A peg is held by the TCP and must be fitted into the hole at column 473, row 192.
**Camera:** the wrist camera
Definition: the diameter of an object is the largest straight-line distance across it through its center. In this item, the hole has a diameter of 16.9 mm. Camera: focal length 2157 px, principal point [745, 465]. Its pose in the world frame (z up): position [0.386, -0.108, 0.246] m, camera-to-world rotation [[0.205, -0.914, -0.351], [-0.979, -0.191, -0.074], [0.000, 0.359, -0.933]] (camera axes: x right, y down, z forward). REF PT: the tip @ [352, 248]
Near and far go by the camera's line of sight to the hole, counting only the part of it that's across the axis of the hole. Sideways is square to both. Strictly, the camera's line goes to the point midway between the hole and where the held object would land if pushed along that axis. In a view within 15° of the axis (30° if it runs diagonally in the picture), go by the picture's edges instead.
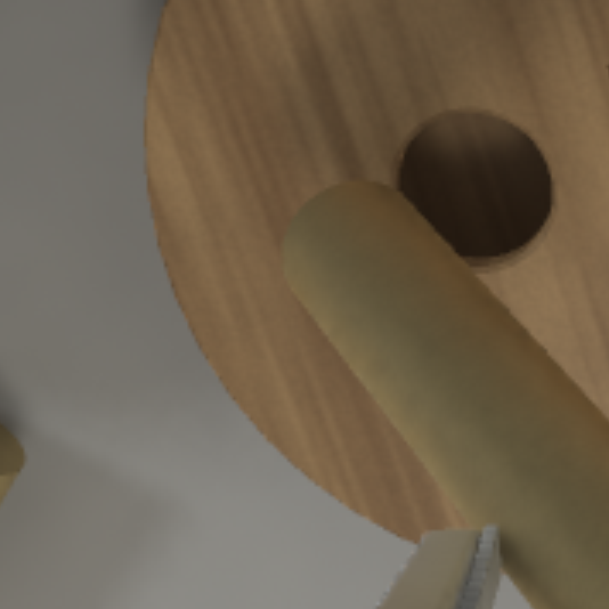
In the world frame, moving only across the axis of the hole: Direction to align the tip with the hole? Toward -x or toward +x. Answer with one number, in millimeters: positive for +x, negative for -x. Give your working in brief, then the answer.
Move to the right ≈ 7.9 mm, along [-0.33, -0.94, 0.00]
Move away from the viewer ≈ -7.1 mm, along [-0.94, 0.33, 0.00]
x: 7.9 × -0.33 + -7.1 × -0.94 = 4.1 mm
=> 4.1
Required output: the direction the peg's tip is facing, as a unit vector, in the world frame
[0.08, 0.50, -0.86]
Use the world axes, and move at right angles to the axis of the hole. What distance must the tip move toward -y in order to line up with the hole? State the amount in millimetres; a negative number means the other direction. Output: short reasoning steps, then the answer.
Move to the right ≈ 7.9 mm, along [-0.33, -0.94, 0.00]
Move away from the viewer ≈ -7.1 mm, along [-0.94, 0.33, 0.00]
y: 7.9 × -0.94 + -7.1 × 0.33 = -9.8 mm
=> 9.8
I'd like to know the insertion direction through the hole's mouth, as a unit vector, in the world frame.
[0.00, 0.00, -1.00]
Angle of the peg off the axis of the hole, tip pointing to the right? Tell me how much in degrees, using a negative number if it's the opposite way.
-30
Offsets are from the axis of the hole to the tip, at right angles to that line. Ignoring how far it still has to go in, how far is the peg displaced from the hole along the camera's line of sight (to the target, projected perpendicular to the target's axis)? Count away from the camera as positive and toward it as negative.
+7.1 mm
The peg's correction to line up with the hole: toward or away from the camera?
Toward
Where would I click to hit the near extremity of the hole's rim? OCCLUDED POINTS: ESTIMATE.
[511, 125]
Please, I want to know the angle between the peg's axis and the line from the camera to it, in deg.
31°
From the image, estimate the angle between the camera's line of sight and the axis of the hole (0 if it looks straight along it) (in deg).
16°
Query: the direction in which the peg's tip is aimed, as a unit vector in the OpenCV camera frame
[-0.47, -0.48, 0.74]
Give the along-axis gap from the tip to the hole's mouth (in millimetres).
15.5 mm
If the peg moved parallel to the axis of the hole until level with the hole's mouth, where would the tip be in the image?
[377, 210]
